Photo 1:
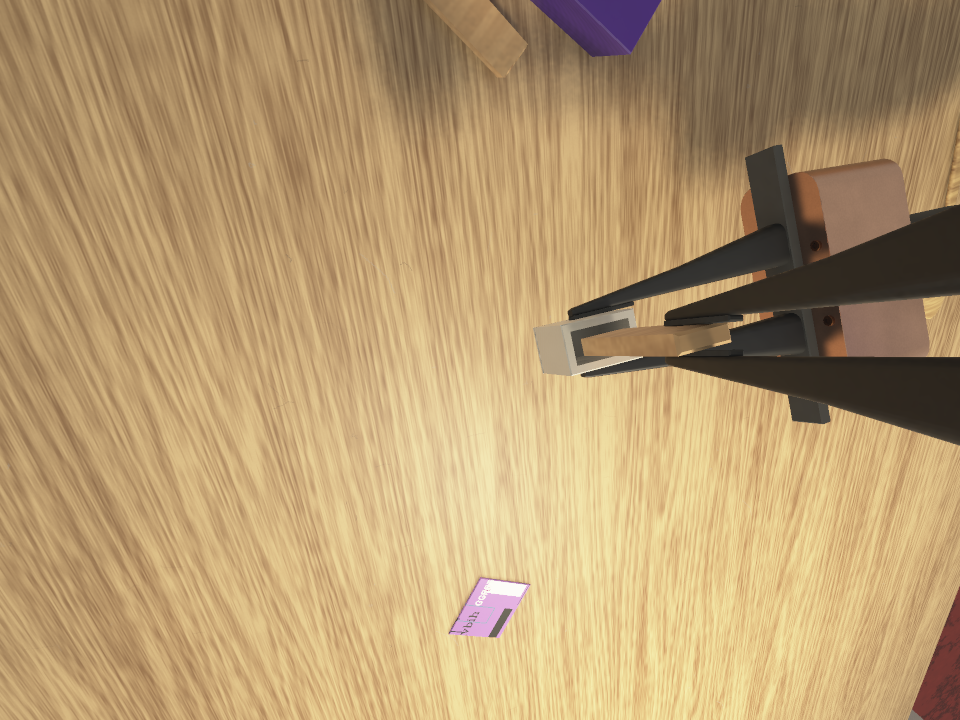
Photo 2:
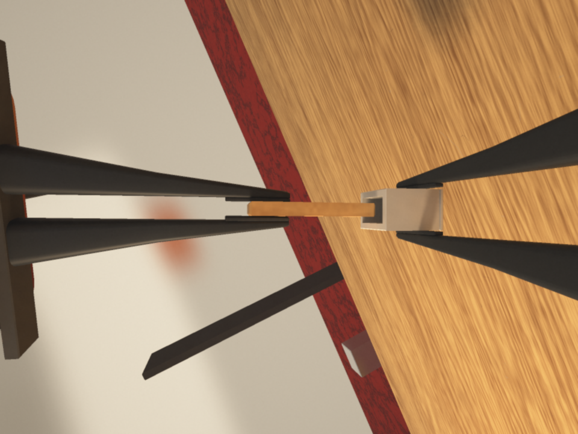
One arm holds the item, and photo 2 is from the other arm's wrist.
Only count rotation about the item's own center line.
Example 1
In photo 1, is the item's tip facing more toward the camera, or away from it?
Away

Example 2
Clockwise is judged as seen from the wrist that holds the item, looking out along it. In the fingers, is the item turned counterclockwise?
Yes

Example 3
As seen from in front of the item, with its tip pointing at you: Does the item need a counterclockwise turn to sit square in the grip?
Yes
